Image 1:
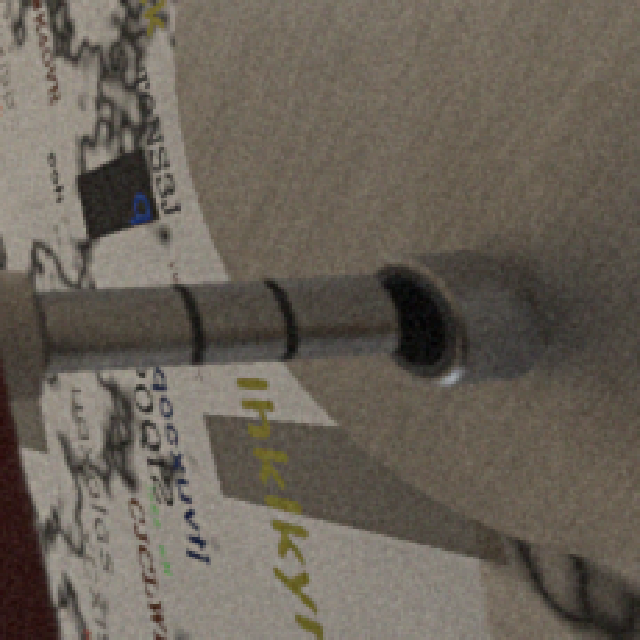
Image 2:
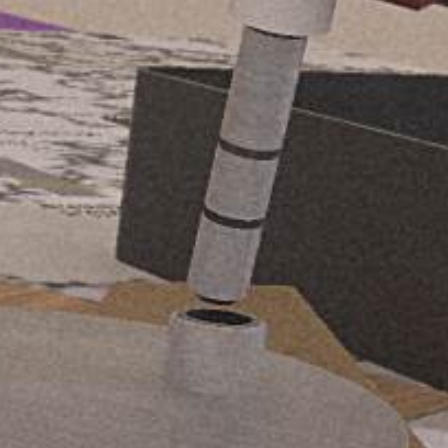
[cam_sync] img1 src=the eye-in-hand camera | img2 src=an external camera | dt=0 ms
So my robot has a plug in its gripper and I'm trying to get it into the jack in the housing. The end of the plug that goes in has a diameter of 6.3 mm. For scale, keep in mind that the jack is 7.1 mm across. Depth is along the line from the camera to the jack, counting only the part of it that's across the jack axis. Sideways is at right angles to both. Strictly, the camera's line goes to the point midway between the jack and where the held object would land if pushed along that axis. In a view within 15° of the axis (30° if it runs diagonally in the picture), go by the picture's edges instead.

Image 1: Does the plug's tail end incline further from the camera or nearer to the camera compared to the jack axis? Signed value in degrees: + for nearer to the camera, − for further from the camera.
-11.9
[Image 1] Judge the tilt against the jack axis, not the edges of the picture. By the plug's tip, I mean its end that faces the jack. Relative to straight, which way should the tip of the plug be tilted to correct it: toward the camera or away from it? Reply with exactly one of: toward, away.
away
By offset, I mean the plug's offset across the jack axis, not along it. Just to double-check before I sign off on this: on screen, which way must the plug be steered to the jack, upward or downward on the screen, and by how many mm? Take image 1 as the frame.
Downward, 0.7 mm
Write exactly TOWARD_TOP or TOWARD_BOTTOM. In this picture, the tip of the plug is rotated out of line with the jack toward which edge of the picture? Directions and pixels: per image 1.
TOWARD_BOTTOM
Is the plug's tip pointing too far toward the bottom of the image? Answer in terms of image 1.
Yes
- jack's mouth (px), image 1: (408, 320)
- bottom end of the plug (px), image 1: (385, 313)
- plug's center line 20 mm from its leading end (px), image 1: (147, 326)
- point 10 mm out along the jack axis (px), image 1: (305, 330)
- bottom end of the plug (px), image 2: (214, 296)
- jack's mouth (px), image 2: (219, 317)
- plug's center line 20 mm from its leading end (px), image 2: (256, 115)
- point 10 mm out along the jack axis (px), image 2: (231, 223)
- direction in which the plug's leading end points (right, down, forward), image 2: [-0.13, 0.87, 0.48]
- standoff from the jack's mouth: 2.2 mm
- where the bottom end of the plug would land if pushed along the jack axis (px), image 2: (212, 316)
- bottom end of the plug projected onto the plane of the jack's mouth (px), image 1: (407, 311)
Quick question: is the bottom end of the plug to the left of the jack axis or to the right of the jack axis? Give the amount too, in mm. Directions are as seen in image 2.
left, 0.7 mm
